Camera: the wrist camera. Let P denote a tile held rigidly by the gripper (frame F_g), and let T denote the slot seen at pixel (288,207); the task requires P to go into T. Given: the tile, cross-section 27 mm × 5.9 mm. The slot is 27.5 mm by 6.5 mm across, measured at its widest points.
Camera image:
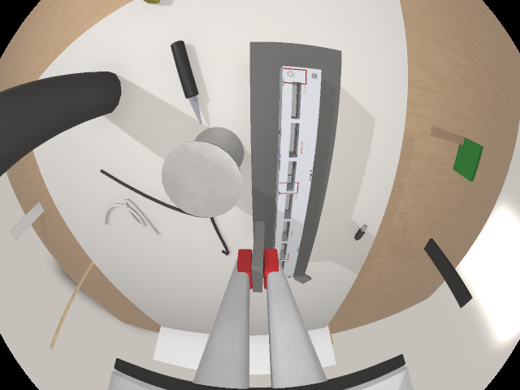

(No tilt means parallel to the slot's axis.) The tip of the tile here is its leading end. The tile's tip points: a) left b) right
b
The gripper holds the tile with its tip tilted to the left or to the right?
The tip is tilted to the right.
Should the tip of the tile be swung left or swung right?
It should be swung left.
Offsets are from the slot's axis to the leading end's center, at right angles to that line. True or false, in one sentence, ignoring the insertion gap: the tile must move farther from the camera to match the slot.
True, it must move farther from the camera.
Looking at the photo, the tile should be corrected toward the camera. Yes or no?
No
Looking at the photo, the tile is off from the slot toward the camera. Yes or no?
Yes
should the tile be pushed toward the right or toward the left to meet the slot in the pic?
toward the right
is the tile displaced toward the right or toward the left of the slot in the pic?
toward the left
